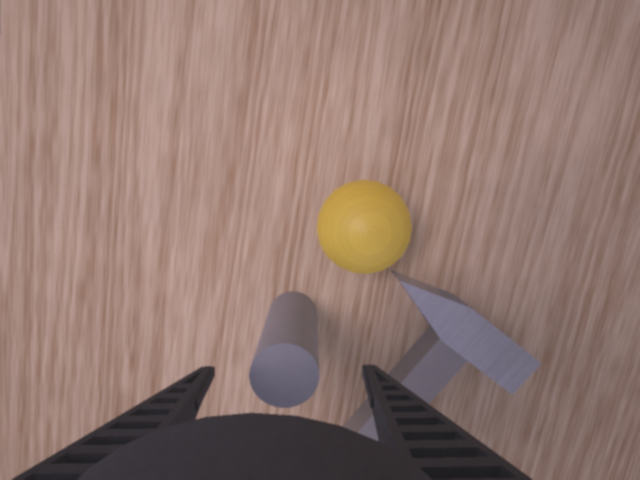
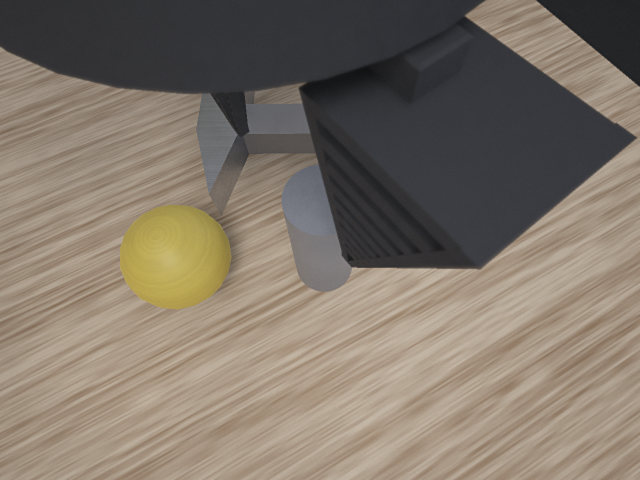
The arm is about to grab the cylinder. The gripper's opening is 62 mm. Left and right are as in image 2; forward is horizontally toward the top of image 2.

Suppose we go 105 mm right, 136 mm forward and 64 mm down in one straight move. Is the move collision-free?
Yes.
